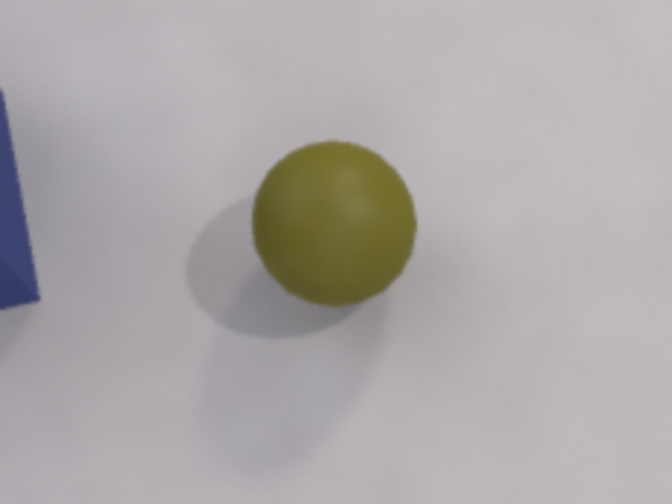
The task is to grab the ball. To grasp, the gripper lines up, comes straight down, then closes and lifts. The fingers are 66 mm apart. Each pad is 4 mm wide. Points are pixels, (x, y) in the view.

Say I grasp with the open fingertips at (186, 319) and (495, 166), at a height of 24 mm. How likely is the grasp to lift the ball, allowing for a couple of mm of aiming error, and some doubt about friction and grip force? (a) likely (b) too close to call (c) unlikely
b
